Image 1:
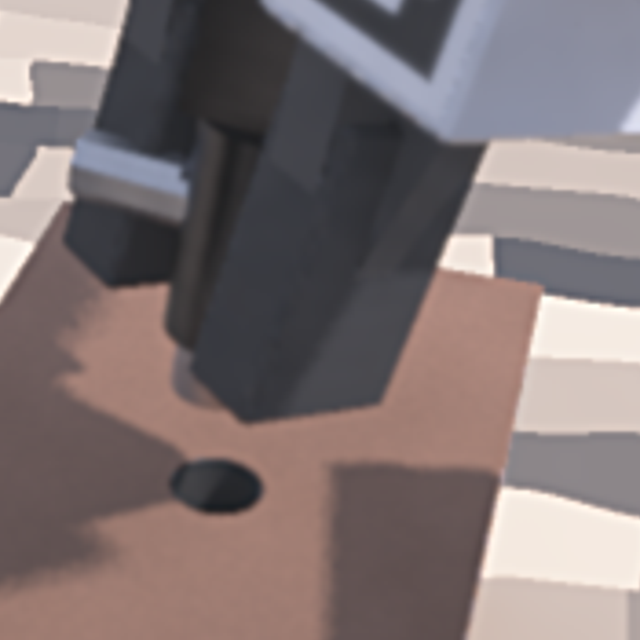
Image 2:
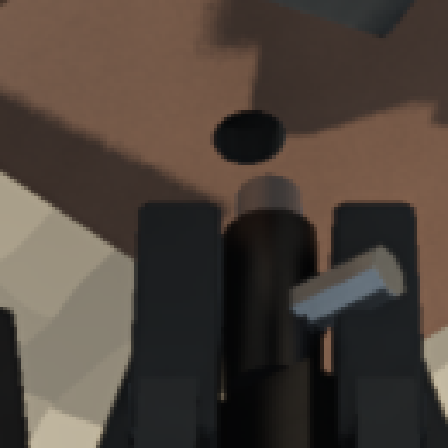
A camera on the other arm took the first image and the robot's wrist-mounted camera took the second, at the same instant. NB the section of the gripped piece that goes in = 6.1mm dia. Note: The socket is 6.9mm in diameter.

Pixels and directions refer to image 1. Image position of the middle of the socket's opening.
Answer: [216, 485]
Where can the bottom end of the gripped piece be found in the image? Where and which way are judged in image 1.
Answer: [209, 387]
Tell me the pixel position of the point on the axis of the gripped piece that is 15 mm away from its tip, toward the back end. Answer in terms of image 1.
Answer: [246, 206]
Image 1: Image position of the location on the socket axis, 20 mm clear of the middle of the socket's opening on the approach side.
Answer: [237, 256]
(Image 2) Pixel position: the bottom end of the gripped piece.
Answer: [269, 195]
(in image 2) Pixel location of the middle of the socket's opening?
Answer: [249, 138]
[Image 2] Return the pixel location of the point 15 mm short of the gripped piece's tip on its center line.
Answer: [272, 328]
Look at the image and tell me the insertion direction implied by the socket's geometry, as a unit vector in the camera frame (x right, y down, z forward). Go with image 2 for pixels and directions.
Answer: [-0.06, -0.72, 0.69]
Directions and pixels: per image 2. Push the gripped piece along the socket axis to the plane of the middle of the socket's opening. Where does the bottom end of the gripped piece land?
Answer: [263, 134]
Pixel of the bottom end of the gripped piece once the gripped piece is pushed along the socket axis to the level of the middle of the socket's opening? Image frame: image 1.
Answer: [202, 477]
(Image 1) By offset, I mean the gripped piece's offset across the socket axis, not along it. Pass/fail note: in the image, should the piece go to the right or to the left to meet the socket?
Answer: To the right
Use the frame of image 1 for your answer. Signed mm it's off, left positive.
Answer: 1.1 mm
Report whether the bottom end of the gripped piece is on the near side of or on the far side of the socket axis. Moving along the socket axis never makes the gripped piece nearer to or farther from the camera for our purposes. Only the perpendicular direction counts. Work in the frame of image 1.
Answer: far side
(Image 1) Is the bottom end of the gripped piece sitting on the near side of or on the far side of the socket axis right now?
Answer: far side
